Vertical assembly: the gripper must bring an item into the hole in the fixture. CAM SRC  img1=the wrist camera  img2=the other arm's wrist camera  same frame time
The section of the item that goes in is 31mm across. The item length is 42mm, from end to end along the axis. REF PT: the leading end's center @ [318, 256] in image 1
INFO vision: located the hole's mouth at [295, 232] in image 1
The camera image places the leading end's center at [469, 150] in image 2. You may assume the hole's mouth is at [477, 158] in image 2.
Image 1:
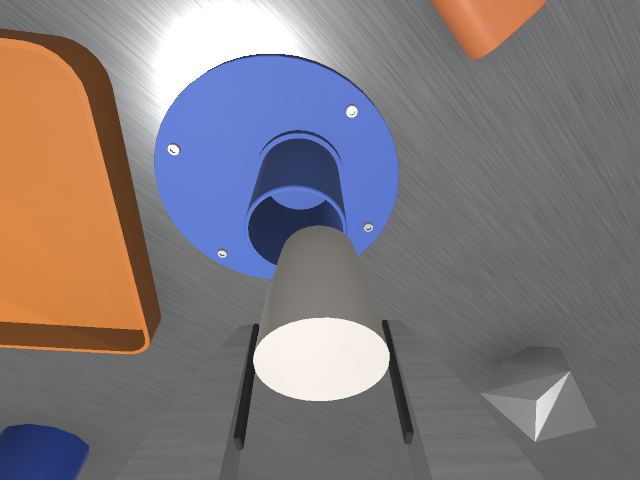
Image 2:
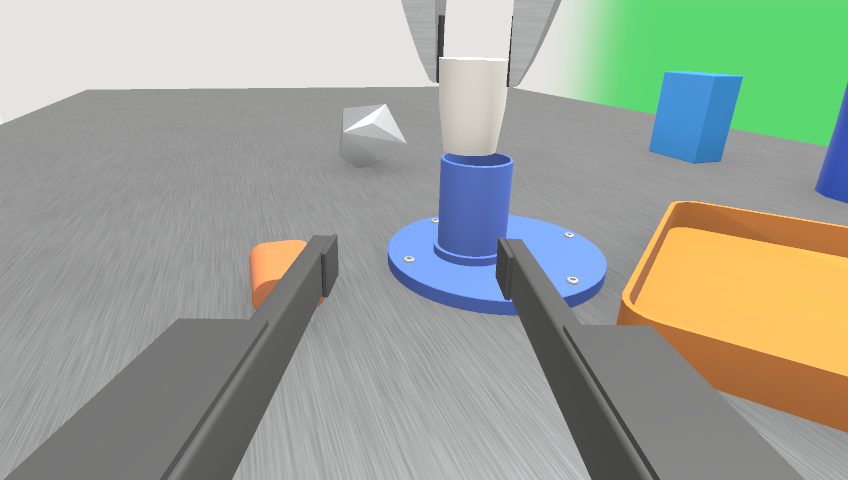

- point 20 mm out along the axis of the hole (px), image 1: [293, 272]
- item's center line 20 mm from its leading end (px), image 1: [319, 298]
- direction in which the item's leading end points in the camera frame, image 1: [-0.02, -0.58, 0.82]
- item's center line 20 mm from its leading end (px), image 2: [471, 108]
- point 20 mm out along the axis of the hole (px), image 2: [480, 114]
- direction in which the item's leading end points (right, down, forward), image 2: [-0.02, 0.92, 0.38]
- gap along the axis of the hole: 1.1 mm
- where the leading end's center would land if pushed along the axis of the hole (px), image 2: [469, 152]
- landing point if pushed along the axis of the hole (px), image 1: [318, 254]

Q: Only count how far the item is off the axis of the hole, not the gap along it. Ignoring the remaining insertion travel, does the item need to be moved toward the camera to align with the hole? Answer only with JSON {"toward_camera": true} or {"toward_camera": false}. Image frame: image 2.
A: {"toward_camera": true}

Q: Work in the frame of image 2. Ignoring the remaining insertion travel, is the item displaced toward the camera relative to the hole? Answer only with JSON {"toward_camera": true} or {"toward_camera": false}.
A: {"toward_camera": false}

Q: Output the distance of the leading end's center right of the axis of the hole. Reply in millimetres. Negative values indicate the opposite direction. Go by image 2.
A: -3.9

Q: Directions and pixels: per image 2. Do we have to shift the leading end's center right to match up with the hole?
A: yes
